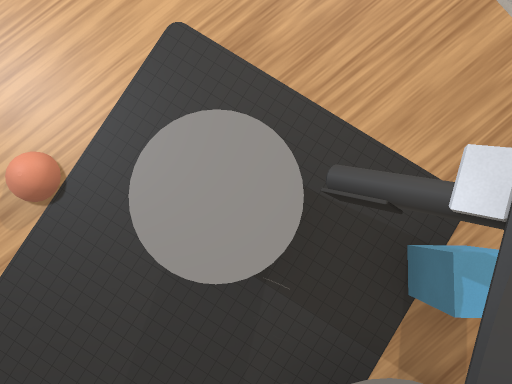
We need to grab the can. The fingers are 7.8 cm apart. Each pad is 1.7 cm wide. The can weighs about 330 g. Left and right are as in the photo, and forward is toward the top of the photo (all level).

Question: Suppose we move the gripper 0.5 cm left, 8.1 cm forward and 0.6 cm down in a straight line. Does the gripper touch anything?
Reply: Yes.
